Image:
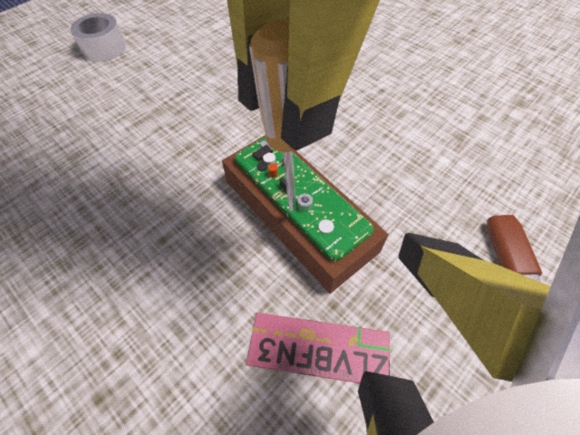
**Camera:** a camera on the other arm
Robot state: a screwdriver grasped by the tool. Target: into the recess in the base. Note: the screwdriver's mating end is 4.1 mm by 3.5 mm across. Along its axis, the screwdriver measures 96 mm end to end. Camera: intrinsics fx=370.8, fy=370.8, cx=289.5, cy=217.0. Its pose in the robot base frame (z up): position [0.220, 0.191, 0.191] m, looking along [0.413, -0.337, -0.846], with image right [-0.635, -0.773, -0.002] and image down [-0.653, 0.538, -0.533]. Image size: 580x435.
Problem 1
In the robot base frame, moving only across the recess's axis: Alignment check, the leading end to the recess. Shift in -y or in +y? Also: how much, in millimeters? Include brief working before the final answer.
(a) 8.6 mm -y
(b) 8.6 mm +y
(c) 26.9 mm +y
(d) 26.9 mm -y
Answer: Move right ≈ 6.3 mm, along [-0.67, -0.75, 0.00]
Move away from the camera ≈ 5.8 mm, along [0.75, -0.67, 0.00]
y: 6.3 × -0.75 + 5.8 × -0.67 = -8.6 mm
Answer: a

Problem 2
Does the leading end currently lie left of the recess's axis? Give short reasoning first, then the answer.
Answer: Leading end at (292, 208), recess at (305, 199)
Gap along the axis ≈ 0.2 mm
Pushed straight in, it lands at (292, 208)
Its miss has a component of 12.2 px left
Scale that way ≈ 1.93 px/mm
Offset = 12.2 / 1.93 = 6.3 mm
Answer: Yes

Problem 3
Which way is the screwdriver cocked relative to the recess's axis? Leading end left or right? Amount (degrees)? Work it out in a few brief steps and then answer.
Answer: Leading end at (292, 208)
50 mm back along its center line: (286, 140)
If it were straight, that would be at (293, 138)
The difference has a component of 6.5 px left
At about 2.51 px/mm, that's 6.5 / 2.51 = 2.6 mm
Its top leans asin(2.6 / 50) = 3° that way, so its leading end points right
Answer: Right, 3 degrees

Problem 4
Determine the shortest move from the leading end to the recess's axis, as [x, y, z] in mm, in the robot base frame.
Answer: [0.1, -8.6, 0.0]

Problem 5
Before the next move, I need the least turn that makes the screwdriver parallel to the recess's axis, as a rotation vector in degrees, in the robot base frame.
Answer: [3, -1, 0]

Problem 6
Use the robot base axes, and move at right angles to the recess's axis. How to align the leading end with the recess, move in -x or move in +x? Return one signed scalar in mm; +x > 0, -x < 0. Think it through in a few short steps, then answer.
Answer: Move right ≈ 6.3 mm, along [-0.67, -0.75, 0.00]
Move away from the camera ≈ 5.8 mm, along [0.75, -0.67, 0.00]
x: 6.3 × -0.67 + 5.8 × 0.75 = 0.1 mm
Answer: +0.1

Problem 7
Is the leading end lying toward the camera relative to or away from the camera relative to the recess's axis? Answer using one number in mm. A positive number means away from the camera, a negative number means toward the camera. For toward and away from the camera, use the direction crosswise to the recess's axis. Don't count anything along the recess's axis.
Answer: -5.8

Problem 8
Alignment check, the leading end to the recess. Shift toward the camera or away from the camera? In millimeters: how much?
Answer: Away, 5.8 mm

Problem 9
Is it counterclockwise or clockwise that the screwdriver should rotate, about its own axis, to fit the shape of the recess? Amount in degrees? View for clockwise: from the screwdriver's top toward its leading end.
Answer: Hard to tell from this view: somewhere between 23 degrees clockwise and 14 degrees counterclockwise. A closer look or another angle would help.

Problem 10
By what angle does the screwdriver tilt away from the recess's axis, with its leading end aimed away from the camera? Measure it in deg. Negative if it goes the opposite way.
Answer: +1

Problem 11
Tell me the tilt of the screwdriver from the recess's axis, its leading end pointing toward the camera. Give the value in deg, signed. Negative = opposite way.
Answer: -1

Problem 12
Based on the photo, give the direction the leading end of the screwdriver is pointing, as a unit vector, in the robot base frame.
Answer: [-0.02, -0.05, -1.00]
